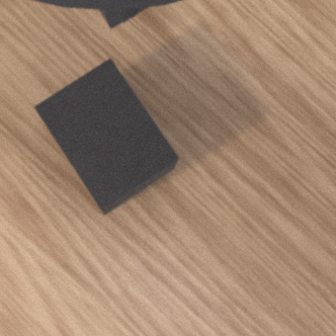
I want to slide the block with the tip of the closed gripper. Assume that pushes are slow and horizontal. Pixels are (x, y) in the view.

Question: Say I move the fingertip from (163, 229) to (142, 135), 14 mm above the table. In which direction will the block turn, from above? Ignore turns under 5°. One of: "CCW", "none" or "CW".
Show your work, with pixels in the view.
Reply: In the view, it goes mostly up.
The center of mass is at (107, 140).
The push's line passes right of the center of mass.
Pushing up, right of the center of mass, turns it counterclockwise.
Answer: CCW
